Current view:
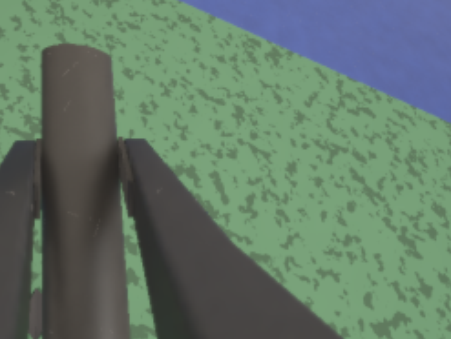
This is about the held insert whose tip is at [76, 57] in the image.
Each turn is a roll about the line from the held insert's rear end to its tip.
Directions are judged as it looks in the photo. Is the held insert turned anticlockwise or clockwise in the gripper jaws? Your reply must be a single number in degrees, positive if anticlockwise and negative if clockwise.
-27

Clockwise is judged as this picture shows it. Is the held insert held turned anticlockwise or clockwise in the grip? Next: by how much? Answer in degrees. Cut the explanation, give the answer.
27° clockwise

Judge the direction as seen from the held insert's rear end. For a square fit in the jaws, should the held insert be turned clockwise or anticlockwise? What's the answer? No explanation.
anticlockwise

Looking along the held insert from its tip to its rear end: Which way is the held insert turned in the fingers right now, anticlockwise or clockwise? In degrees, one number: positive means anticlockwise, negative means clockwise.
27
